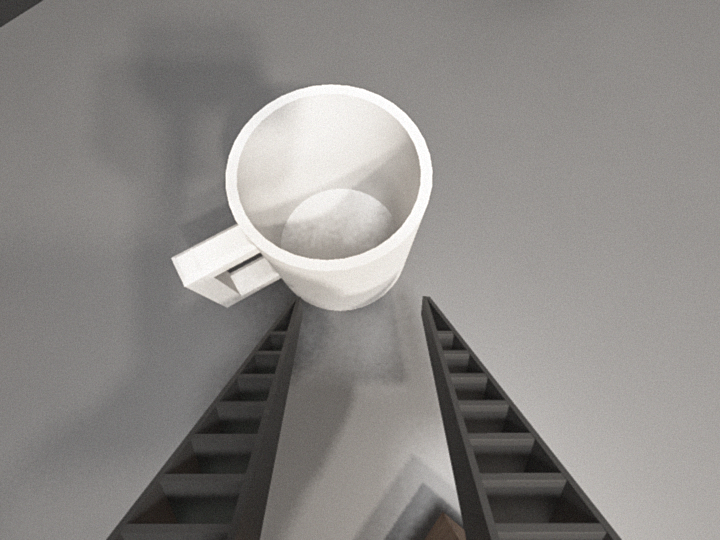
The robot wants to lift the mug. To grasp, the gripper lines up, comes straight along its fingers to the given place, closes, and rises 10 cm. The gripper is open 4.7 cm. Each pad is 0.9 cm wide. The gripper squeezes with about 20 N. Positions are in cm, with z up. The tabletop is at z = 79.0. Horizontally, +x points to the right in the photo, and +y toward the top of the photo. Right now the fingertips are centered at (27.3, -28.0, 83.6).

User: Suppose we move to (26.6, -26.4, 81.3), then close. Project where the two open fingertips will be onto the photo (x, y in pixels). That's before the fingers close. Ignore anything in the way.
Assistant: (296, 279) and (398, 278)

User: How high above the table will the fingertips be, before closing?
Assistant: 2.3 cm

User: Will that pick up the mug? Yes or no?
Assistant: No

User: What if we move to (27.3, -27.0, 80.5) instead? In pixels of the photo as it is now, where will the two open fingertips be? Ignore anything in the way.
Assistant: (313, 294) and (412, 293)

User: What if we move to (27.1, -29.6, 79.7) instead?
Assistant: (309, 352) and (407, 351)

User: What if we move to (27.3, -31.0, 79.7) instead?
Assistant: (311, 383) and (412, 382)

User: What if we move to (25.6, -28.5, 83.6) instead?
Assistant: (257, 317) and (378, 317)

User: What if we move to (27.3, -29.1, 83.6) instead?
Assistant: (301, 332) and (422, 331)

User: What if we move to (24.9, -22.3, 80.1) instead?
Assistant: (271, 207) and (362, 206)

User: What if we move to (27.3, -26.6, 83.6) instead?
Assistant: (305, 270) and (422, 269)

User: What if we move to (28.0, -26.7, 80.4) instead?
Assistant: (328, 289) and (426, 288)
